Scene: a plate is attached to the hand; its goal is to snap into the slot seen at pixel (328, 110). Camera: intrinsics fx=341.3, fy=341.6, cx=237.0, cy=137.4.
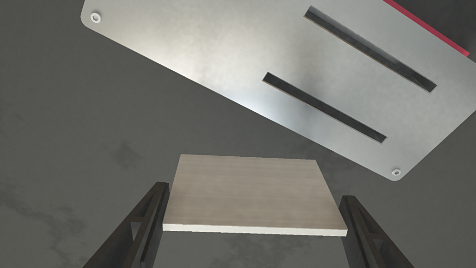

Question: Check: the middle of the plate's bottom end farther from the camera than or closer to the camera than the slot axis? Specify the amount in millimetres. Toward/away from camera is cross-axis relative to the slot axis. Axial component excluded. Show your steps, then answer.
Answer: Leading end at (248, 159), slot at (328, 110)
Gap along the axis ≈ 3.1 mm
Pushed straight in, it lands at (248, 155)
Its miss has a component of 30.6 px farther from the camera
Scale that way ≈ 1.82 px/mm
Offset = 30.6 / 1.82 = 16.8 mm
Final answer: farther, 16.8 mm
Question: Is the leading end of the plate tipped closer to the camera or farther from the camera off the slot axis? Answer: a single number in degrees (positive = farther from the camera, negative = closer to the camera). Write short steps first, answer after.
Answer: If it were straight, the plate would be seen about 37° from end-on
It's seen about 29° from end-on
Its tail end leans 37 - 29 = 8° closer to the camera, so its leading end points farther from the camera
Final answer: 8
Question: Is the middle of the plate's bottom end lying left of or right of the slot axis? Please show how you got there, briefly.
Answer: Leading end at (248, 159), slot at (328, 110)
Gap along the axis ≈ 3.1 mm
Pushed straight in, it lands at (248, 155)
Its miss has a component of 86.4 px left
Scale that way ≈ 2.21 px/mm
Offset = 86.4 / 2.21 = 39.1 mm
Final answer: left
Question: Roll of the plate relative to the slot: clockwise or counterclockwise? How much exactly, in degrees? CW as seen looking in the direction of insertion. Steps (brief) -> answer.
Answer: Across its leading end, its midline runs from (180, 156) to (314, 162)
Matched to the slot, that would run from (187, 130) to (304, 186)
So it's rolled about 26° counterclockwise
Final answer: counterclockwise, 26 deg
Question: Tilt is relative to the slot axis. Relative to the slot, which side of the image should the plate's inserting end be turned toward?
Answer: Right
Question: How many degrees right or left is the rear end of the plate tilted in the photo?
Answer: 4° right.
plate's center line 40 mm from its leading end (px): (254, 213)
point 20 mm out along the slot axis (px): (338, 135)
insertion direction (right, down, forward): [0.02, -0.56, 0.83]
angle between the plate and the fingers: 8 deg
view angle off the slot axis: 32 deg
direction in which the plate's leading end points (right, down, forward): [-0.02, -0.43, 0.90]
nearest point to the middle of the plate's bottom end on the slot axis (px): (329, 113)
